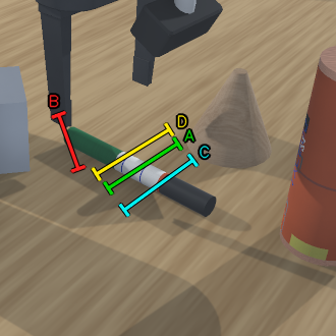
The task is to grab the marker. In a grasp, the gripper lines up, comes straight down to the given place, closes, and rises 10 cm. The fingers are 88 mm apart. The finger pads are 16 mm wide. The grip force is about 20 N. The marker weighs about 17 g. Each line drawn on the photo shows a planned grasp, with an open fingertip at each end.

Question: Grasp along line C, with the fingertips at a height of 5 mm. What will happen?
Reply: It's held firmly, and lifts cleanly.
